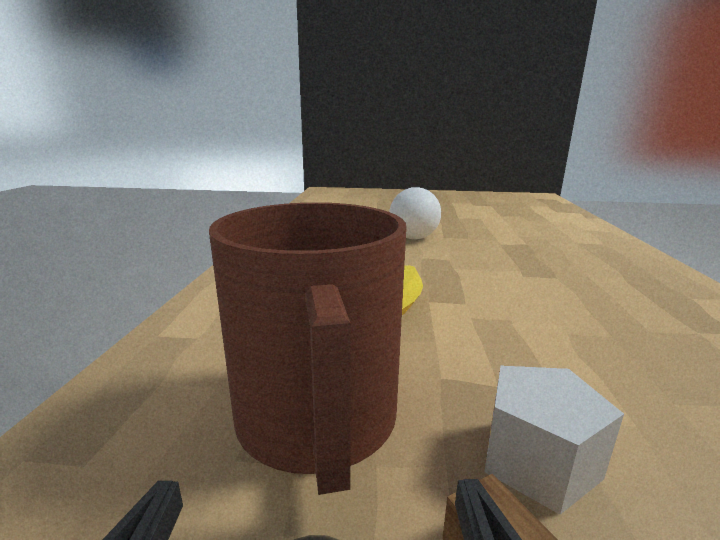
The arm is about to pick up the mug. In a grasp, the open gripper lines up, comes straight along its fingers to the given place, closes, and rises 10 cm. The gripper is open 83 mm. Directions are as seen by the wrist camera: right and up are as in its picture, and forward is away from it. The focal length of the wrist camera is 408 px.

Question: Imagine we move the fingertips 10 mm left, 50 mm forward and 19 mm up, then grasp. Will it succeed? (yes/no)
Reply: yes
